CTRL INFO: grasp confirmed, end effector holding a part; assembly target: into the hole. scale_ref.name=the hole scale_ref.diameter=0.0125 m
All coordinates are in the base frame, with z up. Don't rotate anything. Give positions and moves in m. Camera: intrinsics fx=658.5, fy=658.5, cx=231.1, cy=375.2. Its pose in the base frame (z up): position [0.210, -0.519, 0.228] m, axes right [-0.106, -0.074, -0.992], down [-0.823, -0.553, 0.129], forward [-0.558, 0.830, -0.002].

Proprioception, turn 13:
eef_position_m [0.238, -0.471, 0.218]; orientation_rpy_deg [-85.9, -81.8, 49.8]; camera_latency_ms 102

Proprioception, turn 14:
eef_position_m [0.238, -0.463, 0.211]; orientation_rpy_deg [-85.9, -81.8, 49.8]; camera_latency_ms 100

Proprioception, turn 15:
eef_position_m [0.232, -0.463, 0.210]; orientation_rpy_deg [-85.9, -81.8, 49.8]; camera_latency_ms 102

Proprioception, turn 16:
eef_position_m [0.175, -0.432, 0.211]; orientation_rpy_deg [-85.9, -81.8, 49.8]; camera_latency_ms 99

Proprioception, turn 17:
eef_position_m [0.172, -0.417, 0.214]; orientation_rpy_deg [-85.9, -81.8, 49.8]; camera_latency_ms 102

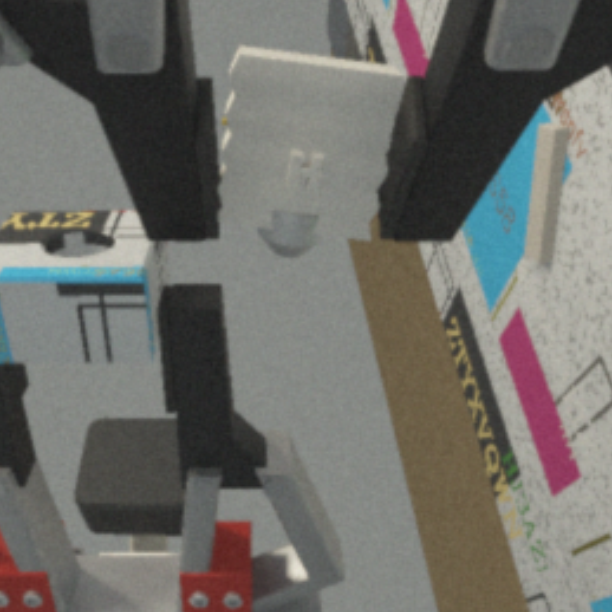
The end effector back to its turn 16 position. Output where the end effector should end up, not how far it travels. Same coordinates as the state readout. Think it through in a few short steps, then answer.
Now at [0.172, -0.417, 0.214]
Move by [0.003, -0.015, -0.003]
x: 0.172 + 0.003 = 0.175
y: -0.417 - 0.015 = -0.432
z: 0.214 - 0.003 = 0.211
Final answer: [0.175, -0.432, 0.211]
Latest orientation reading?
[-85.9, -81.8, 49.8]
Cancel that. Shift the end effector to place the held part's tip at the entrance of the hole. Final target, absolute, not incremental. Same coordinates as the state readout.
[0.175, -0.408, 0.250]
